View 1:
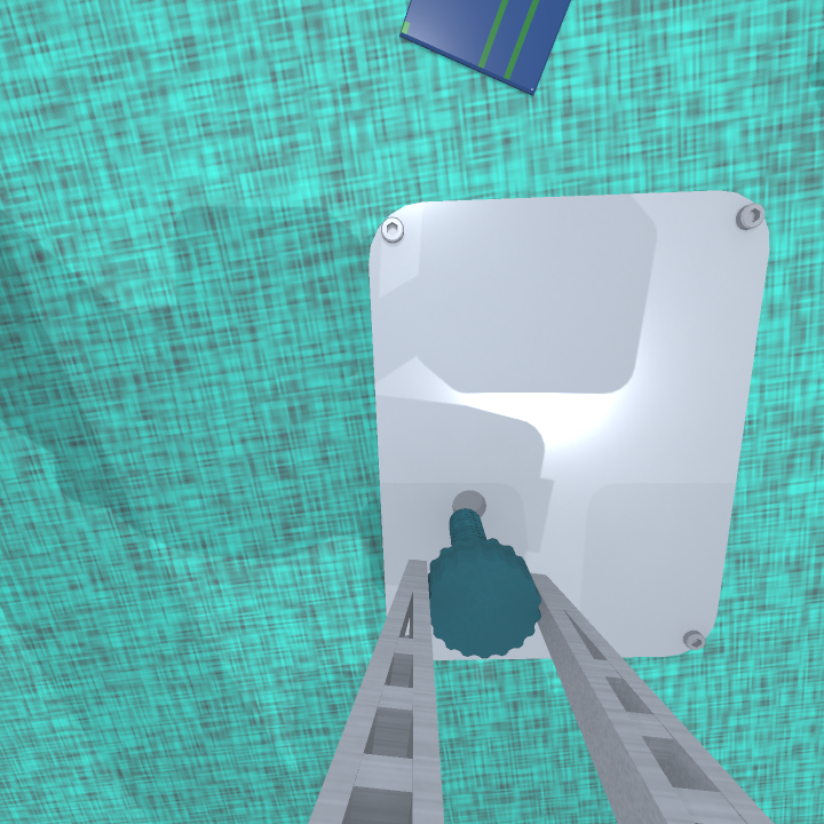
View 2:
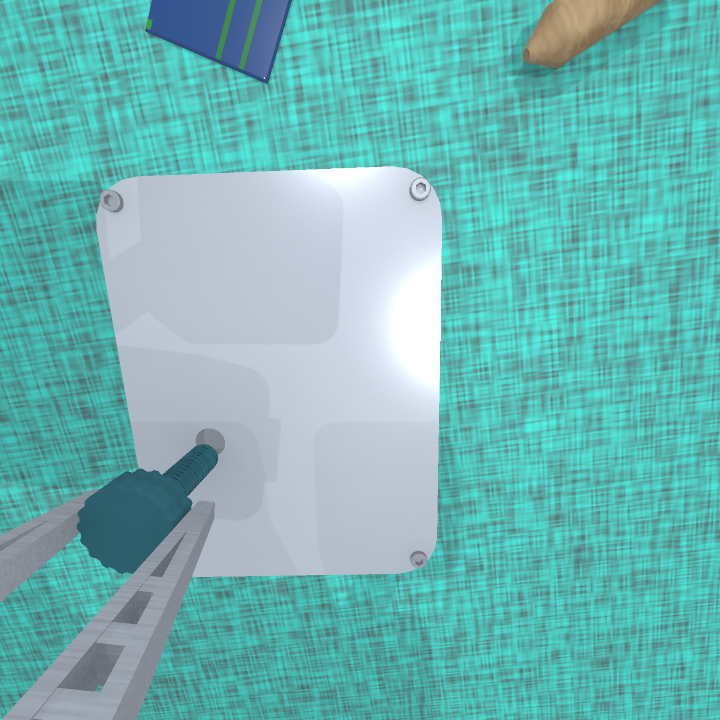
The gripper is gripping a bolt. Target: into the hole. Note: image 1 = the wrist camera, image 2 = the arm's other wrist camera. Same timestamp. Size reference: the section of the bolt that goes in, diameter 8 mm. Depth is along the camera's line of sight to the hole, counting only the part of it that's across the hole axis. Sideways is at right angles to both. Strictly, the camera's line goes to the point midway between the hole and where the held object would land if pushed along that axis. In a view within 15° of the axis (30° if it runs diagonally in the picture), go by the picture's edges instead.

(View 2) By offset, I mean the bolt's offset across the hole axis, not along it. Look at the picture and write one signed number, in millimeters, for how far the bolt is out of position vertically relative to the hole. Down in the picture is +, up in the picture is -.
+1.9 mm

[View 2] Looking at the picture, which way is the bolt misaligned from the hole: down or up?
Down

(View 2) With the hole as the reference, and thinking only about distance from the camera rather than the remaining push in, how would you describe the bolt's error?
Further from the camera than the target

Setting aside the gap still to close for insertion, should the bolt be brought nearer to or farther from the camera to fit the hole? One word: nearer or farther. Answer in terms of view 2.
nearer

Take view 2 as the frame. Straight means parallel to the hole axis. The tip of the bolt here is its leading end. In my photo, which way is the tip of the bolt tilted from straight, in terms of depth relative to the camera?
Toward the camera
